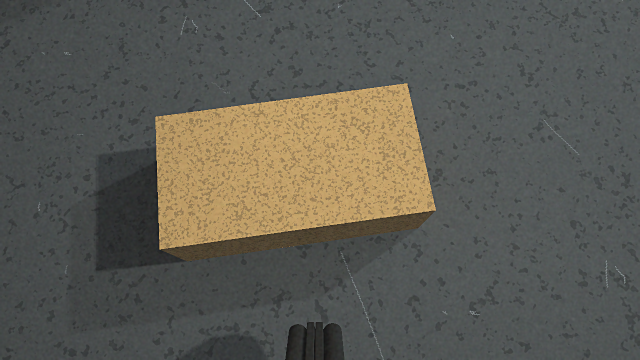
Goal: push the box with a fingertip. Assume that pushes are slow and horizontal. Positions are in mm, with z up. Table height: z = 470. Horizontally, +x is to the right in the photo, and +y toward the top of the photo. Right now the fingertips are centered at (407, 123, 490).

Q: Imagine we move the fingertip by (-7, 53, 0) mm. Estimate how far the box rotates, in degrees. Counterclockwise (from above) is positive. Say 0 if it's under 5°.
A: 0

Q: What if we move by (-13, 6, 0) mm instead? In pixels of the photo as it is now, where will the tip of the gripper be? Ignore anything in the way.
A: (271, 332)

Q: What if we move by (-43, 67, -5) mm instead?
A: (193, 148)
